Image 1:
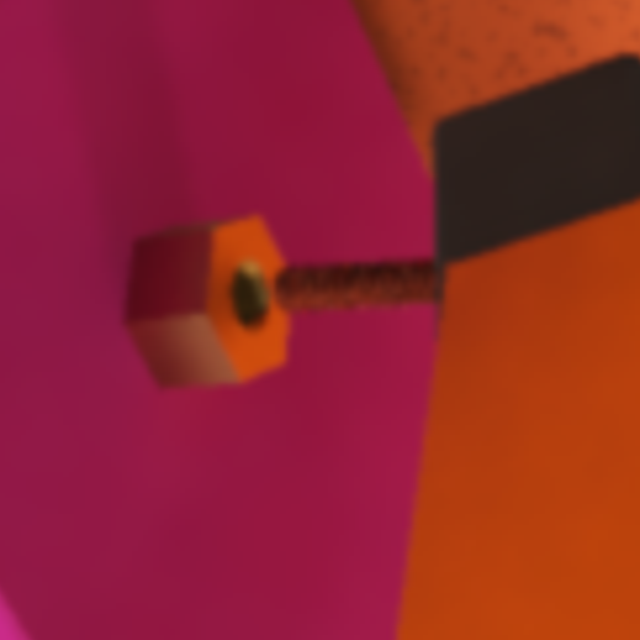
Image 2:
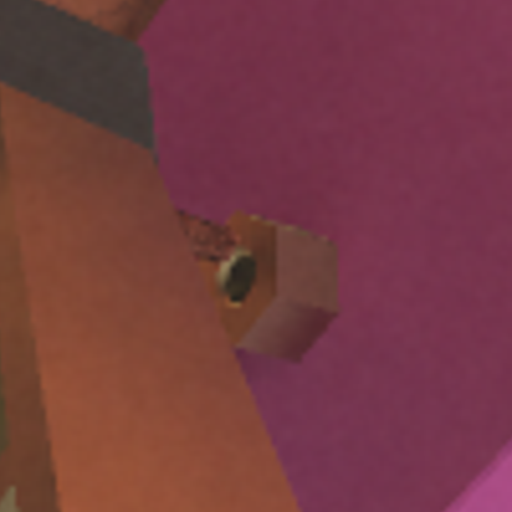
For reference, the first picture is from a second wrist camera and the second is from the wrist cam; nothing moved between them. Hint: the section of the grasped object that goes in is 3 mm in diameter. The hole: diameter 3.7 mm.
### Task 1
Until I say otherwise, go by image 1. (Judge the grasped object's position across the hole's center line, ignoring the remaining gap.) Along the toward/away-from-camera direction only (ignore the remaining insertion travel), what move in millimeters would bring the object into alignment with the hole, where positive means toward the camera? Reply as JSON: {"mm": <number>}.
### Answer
{"mm": 2}
